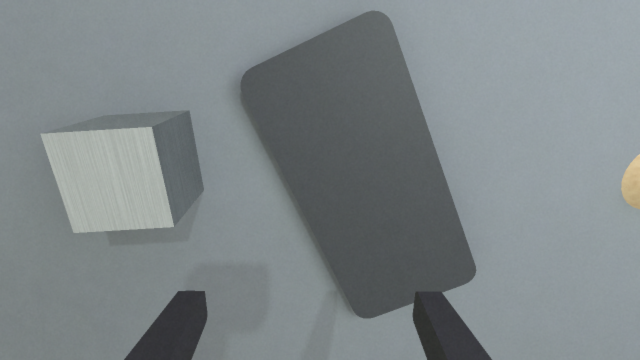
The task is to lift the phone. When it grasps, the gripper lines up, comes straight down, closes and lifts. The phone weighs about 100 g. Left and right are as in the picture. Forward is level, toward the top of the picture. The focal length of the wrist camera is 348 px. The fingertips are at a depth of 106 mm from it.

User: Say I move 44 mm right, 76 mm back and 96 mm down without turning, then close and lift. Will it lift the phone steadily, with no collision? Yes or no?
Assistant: No
